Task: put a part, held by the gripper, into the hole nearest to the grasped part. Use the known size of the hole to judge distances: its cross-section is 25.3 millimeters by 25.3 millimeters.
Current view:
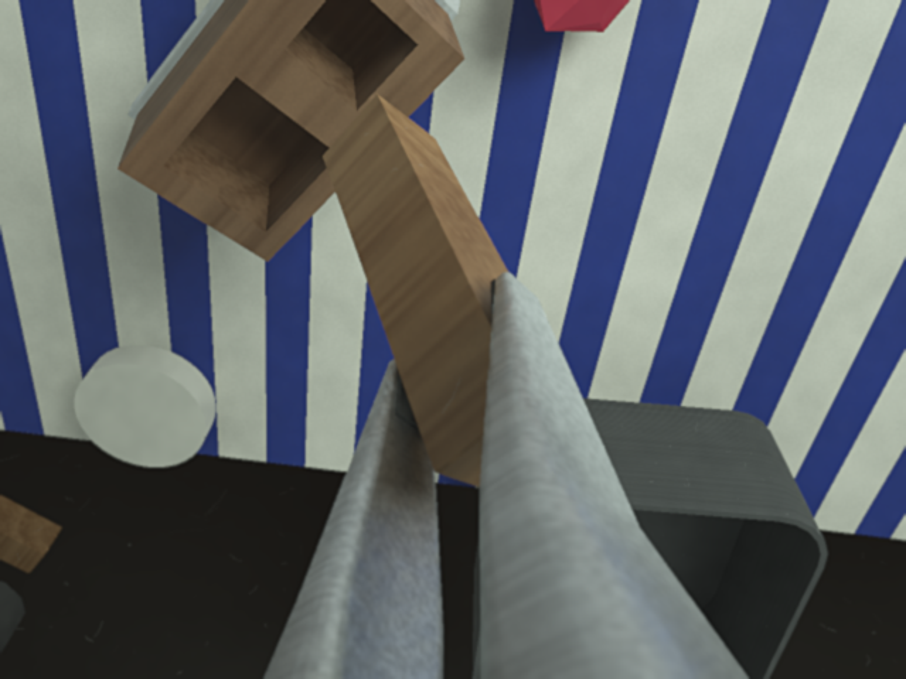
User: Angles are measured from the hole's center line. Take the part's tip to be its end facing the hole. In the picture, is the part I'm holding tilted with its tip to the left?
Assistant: Yes
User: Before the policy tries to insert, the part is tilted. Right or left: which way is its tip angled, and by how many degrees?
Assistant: Left, 10 degrees
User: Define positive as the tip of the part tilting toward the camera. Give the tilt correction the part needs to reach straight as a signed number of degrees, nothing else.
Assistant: -5
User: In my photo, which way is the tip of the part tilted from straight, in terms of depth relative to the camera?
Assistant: Toward the camera
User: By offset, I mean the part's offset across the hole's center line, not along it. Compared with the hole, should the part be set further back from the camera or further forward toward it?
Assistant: Further forward
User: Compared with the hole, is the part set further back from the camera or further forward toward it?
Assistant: Further back
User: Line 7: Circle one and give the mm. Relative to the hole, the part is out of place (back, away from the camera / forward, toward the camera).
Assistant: Back, away from the camera, 5.4 mm
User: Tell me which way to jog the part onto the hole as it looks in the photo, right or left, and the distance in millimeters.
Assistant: Left, 3.9 millimeters
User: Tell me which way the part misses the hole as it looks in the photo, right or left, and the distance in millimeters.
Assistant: Right, 3.9 millimeters
